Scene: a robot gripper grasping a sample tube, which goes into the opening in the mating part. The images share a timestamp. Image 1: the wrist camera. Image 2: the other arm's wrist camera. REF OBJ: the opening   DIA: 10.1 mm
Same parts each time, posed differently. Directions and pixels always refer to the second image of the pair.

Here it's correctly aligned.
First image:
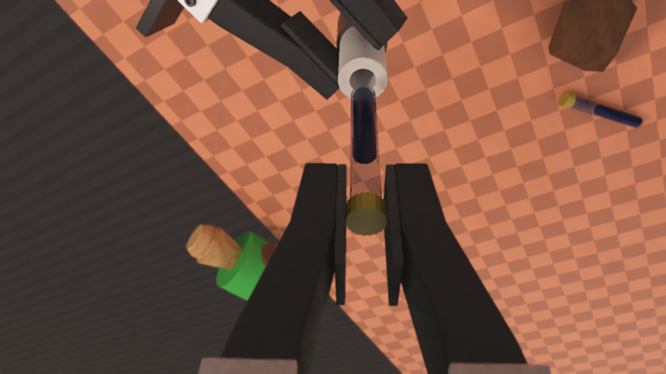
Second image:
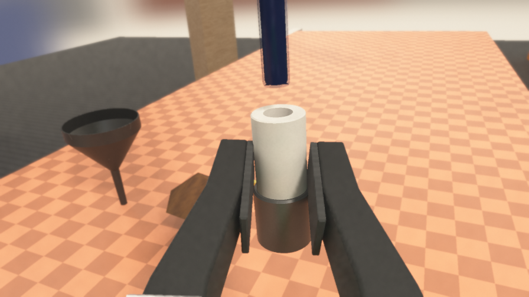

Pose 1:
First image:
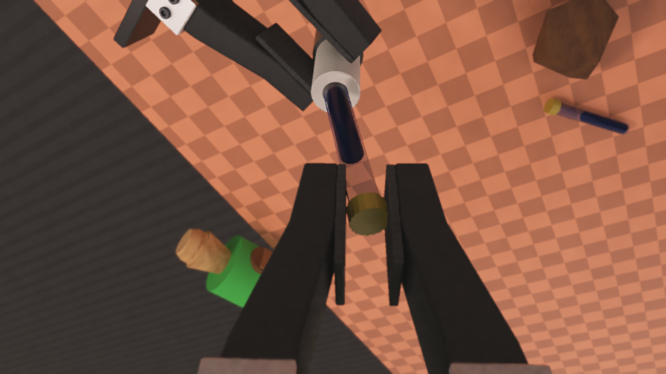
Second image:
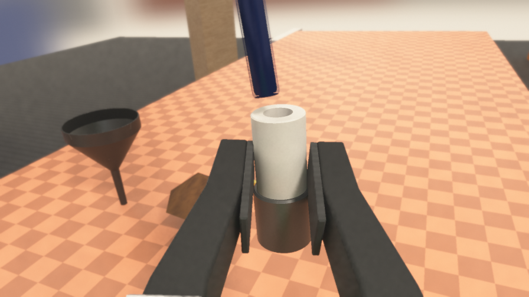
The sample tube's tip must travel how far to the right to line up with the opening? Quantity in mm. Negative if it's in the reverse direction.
3.4

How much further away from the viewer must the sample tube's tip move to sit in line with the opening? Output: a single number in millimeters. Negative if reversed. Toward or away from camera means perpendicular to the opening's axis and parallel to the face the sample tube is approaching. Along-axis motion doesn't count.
2.5

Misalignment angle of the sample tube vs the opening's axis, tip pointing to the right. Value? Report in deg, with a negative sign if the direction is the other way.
6

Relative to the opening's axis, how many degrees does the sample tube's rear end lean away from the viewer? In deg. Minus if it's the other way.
8

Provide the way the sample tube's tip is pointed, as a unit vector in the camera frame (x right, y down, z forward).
[0.17, 0.95, 0.27]

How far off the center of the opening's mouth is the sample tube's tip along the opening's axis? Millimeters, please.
6.8 mm

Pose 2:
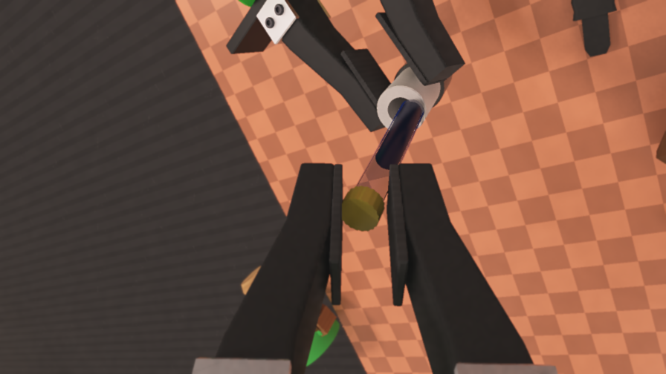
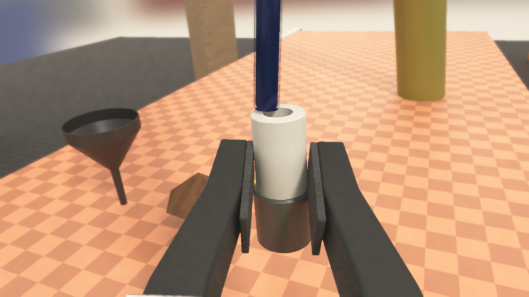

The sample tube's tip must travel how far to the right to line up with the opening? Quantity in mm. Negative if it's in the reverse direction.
3.8

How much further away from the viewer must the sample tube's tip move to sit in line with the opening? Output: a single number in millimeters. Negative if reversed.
-2.5

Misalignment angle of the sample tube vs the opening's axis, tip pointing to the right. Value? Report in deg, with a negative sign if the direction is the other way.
-5

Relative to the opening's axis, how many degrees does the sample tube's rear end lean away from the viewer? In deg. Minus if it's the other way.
5

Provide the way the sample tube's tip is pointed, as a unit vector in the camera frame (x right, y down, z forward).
[-0.02, 0.94, 0.34]

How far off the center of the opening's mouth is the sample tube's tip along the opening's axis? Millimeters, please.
0.6 mm

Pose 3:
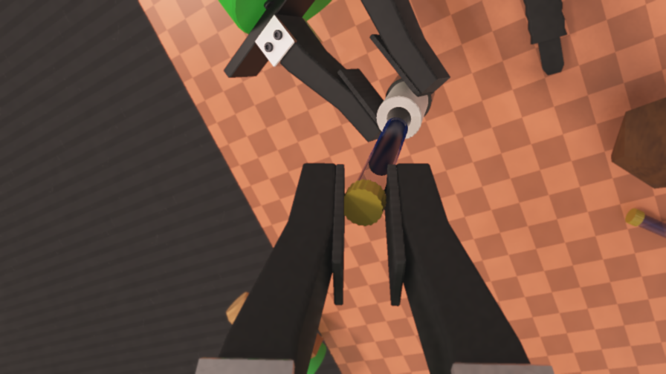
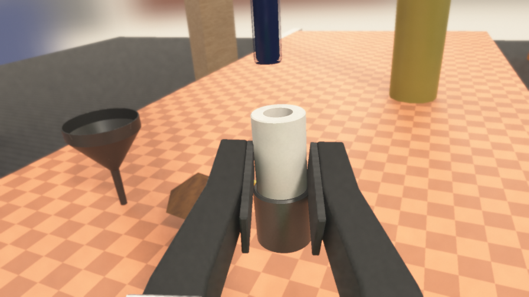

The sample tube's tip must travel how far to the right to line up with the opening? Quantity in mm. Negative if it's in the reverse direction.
2.3

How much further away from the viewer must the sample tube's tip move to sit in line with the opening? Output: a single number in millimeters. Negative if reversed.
-0.1

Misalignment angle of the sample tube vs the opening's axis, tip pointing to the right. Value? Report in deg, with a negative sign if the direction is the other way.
-1

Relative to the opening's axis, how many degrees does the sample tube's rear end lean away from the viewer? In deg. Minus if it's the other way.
1

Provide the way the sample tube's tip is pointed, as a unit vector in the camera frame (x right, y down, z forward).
[0.05, 0.92, 0.39]

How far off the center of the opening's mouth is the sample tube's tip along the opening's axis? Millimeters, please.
16.8 mm
